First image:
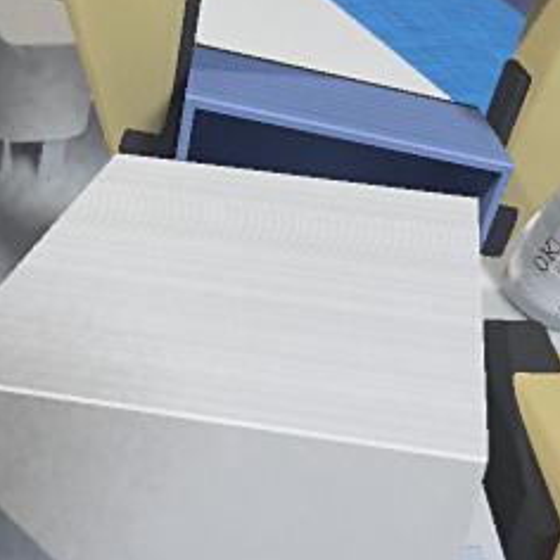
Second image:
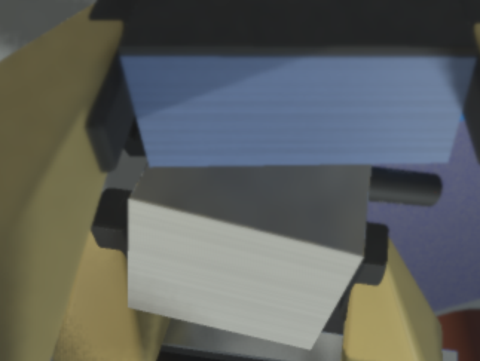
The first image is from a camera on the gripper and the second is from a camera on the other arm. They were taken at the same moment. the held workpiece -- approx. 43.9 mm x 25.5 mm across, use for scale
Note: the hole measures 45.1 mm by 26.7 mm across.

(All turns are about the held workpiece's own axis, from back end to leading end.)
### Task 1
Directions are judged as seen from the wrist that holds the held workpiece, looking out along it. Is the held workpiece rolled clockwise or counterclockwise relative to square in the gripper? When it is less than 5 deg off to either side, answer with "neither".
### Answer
neither

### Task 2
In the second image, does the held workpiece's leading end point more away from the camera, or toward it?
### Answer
toward
